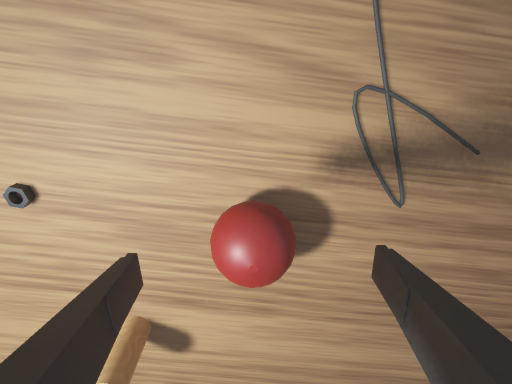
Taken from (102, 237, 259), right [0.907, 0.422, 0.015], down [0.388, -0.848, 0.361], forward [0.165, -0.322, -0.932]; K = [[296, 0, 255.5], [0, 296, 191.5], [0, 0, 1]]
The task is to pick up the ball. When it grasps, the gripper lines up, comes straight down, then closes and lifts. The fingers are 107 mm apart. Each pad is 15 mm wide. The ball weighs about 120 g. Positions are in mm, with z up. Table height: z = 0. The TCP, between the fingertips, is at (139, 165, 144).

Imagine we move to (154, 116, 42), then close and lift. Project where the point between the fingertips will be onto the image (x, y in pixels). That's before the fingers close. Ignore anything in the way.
(247, 244)

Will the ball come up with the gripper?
Yes

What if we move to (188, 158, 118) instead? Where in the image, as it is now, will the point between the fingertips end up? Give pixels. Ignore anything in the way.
(329, 278)

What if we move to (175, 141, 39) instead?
(281, 227)
